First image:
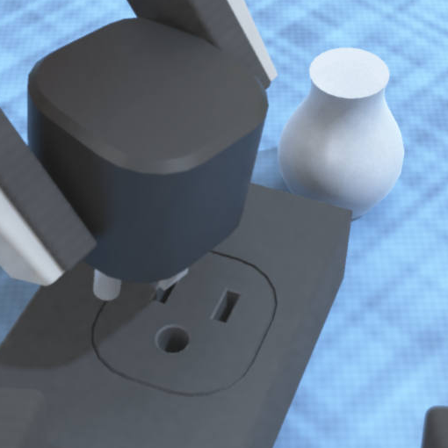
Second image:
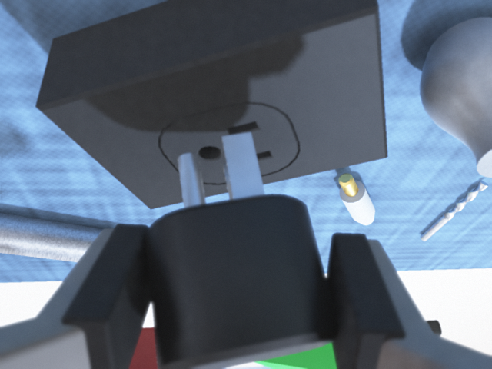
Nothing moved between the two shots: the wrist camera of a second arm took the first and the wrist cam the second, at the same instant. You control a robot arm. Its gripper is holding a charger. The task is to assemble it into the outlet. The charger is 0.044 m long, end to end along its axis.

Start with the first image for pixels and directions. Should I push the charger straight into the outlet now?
Not yet. Swing the charger's back end 9.8 deg left, pivoting on its tip. Twist it 18.5 deg counterclockwise, as seen from its back end. Shift the charger 9.7 mm right and 4.6 mm toward the camera. Then push it straight in.
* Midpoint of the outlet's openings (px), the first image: (185, 315)
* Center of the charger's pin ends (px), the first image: (129, 275)
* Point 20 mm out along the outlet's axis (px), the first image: (180, 245)
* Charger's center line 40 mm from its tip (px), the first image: (149, 106)
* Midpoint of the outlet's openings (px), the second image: (231, 148)
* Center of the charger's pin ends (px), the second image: (213, 152)
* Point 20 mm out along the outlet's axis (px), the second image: (234, 218)
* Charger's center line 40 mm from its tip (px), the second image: (246, 335)
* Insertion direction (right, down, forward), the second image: [-0.07, -0.85, 0.52]
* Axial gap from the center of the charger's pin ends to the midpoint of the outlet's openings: 8.1 mm
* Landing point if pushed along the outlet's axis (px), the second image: (213, 124)
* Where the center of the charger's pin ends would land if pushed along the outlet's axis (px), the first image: (133, 302)
